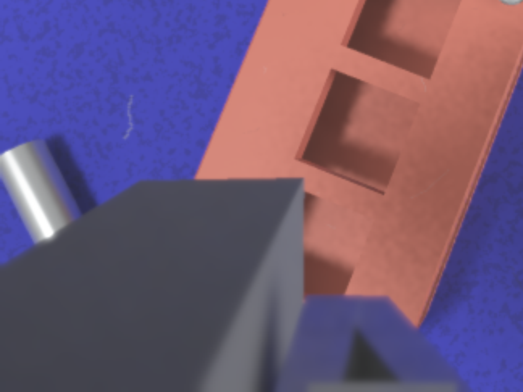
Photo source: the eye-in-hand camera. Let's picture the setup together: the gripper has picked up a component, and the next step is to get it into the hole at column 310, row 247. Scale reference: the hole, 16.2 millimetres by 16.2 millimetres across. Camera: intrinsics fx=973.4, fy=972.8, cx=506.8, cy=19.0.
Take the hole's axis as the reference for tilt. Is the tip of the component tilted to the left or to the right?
The tip is tilted to the left.
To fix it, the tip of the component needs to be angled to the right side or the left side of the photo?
It needs to be angled to the right side.
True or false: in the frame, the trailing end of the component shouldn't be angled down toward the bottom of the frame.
True
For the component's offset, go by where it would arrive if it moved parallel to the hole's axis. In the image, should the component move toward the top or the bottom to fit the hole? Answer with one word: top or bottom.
bottom
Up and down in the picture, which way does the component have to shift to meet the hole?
Down
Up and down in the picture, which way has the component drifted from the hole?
Up
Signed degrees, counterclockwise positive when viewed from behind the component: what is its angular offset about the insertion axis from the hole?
+21
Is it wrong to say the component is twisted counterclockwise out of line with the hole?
No
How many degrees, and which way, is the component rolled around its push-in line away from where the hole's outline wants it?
21° counterclockwise.
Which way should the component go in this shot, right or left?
It should go left.
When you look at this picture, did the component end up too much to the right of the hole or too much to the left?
right
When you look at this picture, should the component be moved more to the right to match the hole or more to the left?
left
